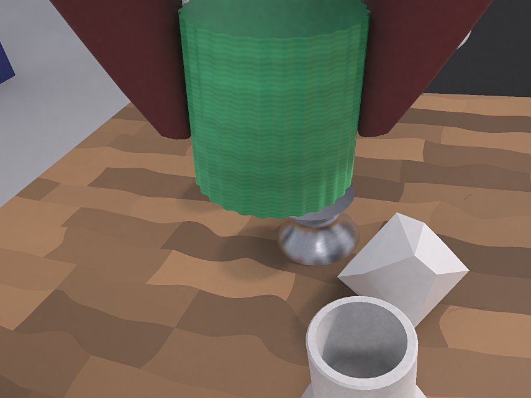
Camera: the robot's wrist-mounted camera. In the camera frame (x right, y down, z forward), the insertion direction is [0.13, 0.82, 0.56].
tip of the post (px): [360, 337]

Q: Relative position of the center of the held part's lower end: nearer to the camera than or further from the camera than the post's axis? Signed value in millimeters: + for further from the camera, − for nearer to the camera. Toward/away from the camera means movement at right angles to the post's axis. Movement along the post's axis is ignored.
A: 10.8

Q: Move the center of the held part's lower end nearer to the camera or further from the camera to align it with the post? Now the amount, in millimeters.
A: nearer, 10.8 mm

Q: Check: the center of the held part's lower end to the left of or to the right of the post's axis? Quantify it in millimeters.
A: left, 12.0 mm
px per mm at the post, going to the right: 5.5
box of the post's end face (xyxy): [308, 296, 415, 385]
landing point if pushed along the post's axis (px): [293, 297]
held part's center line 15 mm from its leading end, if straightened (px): [260, 87]

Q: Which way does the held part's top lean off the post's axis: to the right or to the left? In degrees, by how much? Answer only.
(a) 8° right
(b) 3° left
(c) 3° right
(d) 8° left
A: a

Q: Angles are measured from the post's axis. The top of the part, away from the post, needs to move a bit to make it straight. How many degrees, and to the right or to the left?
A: 8° to the left
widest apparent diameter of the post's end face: 108 px
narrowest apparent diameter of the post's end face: 89 px

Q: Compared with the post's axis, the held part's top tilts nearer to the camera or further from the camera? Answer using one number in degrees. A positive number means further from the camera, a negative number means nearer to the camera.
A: 1
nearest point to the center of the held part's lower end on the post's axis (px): [354, 202]
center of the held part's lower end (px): [273, 169]
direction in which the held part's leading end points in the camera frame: [0.00, 0.83, 0.56]
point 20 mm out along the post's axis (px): [356, 258]
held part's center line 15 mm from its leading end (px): [273, 86]
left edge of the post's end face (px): [307, 341]
